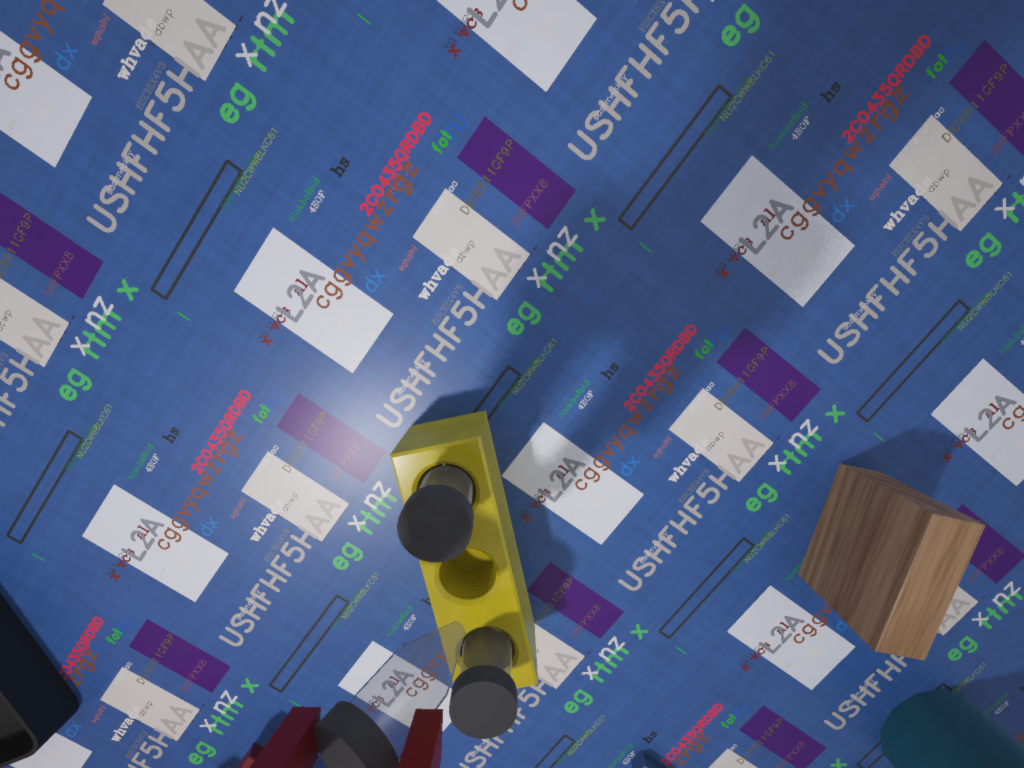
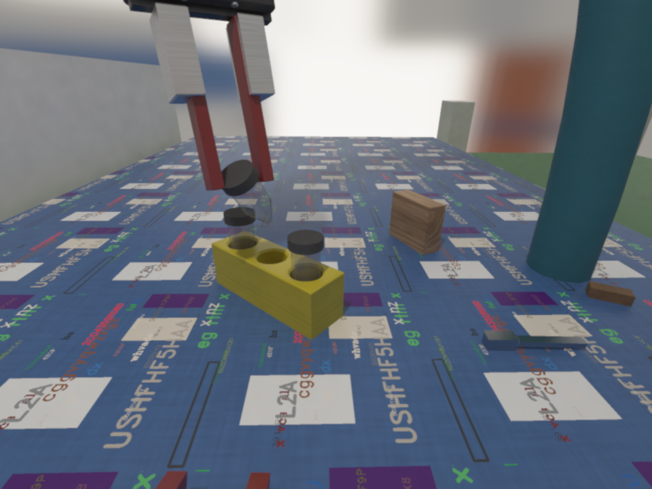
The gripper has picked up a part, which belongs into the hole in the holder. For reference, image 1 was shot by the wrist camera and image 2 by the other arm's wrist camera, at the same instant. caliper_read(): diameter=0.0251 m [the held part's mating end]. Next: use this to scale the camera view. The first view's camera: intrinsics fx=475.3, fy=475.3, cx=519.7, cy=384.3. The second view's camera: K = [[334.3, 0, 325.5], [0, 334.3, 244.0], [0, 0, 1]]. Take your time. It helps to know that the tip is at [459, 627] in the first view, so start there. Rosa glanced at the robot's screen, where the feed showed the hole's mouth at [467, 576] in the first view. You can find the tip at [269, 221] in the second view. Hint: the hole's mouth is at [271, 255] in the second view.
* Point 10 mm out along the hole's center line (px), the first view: [465, 589]
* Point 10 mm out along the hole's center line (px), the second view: [271, 246]
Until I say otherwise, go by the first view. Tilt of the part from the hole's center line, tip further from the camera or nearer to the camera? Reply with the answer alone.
Nearer
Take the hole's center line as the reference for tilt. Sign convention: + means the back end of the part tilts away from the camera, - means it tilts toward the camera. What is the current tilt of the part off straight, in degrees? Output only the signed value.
+16
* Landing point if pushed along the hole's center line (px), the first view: [467, 576]
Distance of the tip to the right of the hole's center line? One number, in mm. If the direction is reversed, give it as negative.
0
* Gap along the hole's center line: 35 mm
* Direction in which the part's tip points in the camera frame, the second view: [0.31, 0.56, 0.77]
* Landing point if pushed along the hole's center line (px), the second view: [271, 255]
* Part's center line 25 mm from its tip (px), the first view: [418, 676]
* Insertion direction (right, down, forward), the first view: [-0.02, -0.20, 0.98]
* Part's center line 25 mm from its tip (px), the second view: [256, 202]
